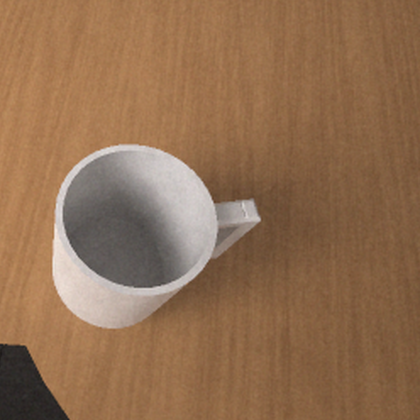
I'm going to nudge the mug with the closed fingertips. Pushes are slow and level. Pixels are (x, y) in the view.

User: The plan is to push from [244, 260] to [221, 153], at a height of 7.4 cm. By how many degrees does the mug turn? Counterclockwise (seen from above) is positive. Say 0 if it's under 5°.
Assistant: 42
